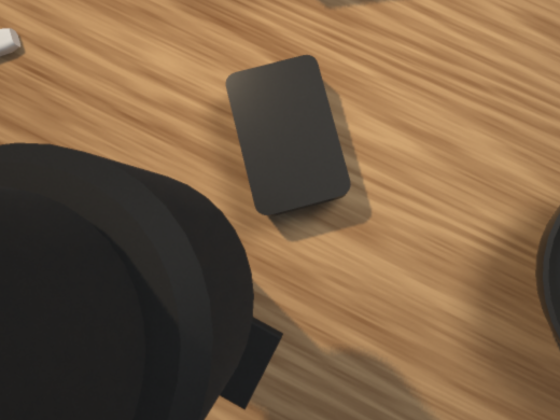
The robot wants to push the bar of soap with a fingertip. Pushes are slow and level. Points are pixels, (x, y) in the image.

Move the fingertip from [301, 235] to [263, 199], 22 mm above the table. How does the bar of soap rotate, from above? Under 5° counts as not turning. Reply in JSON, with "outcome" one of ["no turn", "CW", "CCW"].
{"outcome": "CW"}
